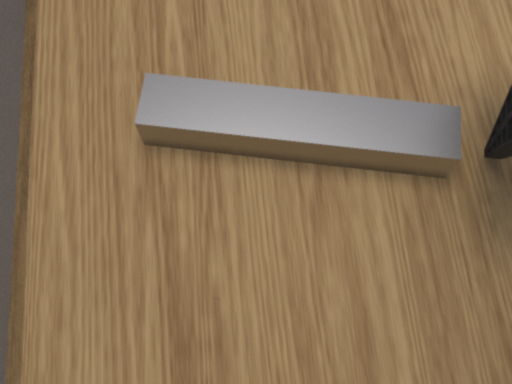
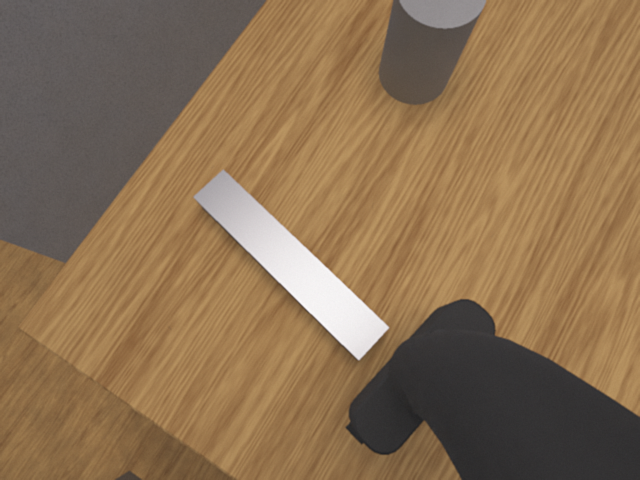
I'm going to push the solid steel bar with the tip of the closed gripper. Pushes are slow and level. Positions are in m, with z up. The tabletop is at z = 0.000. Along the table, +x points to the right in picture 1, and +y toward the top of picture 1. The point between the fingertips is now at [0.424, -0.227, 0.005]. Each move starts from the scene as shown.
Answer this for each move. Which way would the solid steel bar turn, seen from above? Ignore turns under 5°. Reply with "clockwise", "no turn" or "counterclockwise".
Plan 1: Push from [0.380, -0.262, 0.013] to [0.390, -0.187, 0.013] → counterclockwise
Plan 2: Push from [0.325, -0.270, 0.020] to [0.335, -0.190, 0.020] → counterclockwise
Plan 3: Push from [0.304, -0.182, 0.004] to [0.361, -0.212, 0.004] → clockwise
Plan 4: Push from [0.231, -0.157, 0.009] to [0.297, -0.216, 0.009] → counterclockwise
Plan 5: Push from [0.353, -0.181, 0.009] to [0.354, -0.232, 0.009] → clockwise
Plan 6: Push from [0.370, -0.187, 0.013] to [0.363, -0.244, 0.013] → clockwise
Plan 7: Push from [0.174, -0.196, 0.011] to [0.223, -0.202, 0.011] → no turn
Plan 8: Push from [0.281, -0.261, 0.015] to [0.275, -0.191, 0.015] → clockwise
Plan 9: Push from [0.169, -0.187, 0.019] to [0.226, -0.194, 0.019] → no turn
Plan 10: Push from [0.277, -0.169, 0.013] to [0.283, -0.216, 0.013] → counterclockwise
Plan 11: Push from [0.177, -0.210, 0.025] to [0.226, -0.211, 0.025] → no turn
